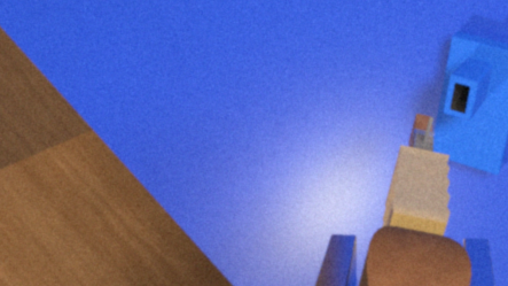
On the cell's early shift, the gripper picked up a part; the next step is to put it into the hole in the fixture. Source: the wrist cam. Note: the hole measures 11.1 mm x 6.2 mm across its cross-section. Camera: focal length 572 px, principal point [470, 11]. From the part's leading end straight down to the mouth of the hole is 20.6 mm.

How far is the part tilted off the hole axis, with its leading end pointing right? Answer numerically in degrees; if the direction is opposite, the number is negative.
-17
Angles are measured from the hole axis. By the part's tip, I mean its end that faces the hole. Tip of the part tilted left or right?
Left
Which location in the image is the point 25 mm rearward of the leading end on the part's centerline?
[417, 167]
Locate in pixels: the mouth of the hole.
[460, 98]
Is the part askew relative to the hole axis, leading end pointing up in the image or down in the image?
Up
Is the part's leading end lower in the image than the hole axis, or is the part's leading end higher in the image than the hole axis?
Lower
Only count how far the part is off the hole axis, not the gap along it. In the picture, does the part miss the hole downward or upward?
It misses downward in the picture.
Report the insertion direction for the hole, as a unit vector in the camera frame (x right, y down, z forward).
[0.26, -0.19, 0.95]
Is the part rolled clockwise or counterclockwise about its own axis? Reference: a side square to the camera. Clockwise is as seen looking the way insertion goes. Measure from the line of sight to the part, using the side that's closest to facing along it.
Clockwise
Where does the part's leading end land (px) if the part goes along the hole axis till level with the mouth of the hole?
[439, 104]
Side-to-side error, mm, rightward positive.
-8.0 mm
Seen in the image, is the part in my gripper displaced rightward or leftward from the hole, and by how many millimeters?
Leftward, 8.0 mm
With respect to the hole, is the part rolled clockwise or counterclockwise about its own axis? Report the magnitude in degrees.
5° clockwise
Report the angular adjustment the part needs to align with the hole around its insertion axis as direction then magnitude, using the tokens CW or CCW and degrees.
CCW 5
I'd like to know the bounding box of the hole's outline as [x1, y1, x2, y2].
[449, 82, 470, 113]
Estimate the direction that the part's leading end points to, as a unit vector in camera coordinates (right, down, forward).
[-0.04, -0.31, 0.95]
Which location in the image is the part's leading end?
[421, 125]
